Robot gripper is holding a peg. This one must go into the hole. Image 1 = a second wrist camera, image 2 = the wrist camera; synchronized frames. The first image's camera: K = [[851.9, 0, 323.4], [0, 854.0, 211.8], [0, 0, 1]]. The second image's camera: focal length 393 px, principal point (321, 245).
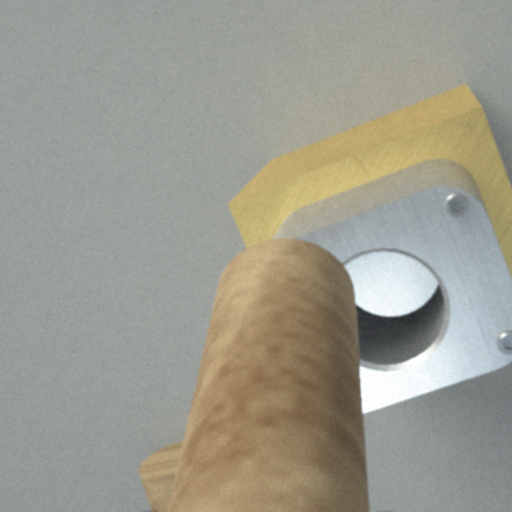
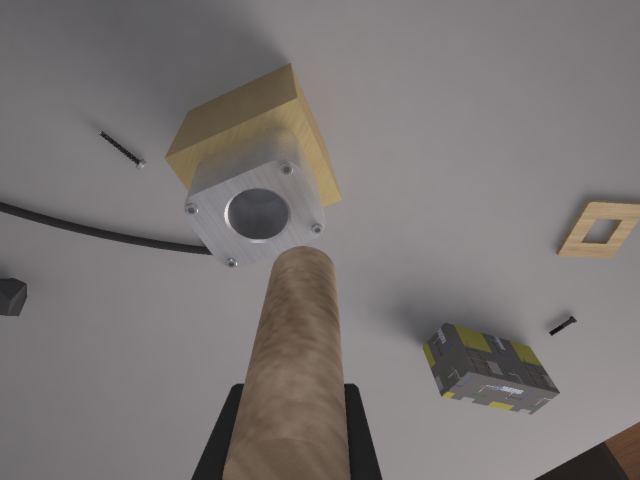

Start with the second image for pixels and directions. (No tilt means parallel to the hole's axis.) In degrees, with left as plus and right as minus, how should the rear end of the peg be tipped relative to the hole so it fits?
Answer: -6.3°

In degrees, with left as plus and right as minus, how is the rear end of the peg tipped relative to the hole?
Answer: +6.3°

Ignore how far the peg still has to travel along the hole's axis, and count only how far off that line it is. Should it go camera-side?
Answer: Yes.

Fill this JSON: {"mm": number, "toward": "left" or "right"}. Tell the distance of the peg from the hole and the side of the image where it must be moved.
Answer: {"mm": 18.7, "toward": "left"}

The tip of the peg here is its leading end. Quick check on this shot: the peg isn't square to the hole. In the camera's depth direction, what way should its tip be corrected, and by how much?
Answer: Toward the camera, 11.8°

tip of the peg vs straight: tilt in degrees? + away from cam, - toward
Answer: +11.8°
